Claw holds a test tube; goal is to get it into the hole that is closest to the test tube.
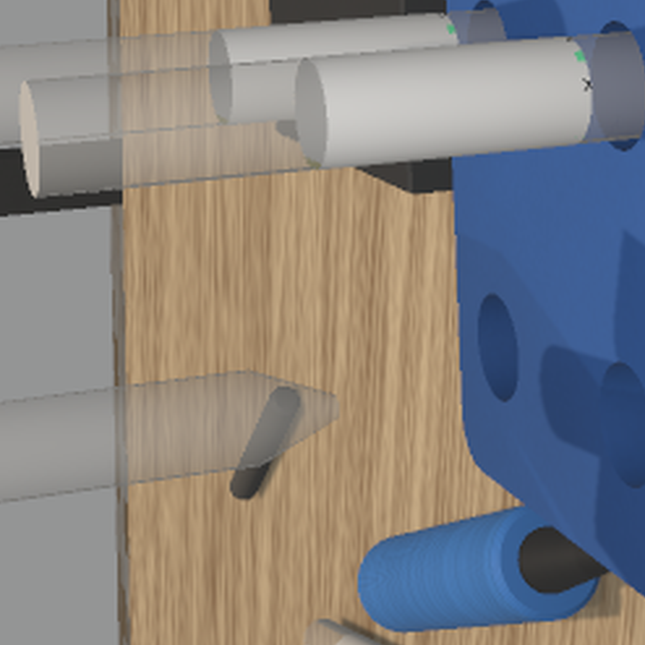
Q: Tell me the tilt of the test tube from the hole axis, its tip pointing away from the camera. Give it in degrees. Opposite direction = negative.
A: 0

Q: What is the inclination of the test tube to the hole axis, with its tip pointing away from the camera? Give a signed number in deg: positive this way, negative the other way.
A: 0
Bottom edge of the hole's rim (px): (505, 401)
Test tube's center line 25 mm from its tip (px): (70, 442)
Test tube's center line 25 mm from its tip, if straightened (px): (70, 442)
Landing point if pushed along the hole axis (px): (525, 380)
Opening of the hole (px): (497, 347)

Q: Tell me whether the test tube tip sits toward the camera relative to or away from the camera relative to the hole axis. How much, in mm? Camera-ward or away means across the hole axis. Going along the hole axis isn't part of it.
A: Toward, 6.1 mm

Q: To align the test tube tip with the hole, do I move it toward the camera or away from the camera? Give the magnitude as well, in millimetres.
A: Away, 6.1 mm
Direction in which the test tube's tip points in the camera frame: [0.95, -0.10, 0.30]
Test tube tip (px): (336, 406)
